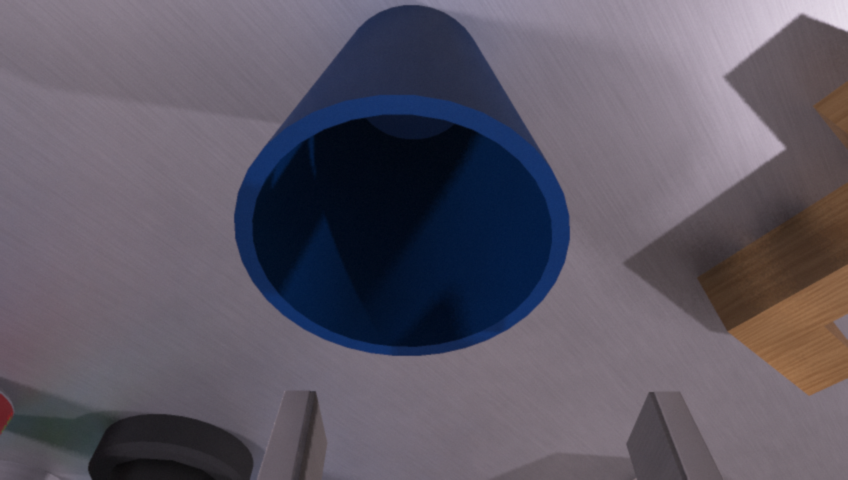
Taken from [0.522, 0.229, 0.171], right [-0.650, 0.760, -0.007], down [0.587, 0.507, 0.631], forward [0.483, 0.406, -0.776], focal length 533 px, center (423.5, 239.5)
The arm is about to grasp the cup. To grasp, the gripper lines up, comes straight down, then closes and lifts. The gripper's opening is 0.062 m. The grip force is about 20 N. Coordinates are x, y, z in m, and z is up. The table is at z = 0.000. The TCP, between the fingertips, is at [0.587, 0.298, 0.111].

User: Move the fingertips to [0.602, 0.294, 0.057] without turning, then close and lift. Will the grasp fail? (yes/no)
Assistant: yes
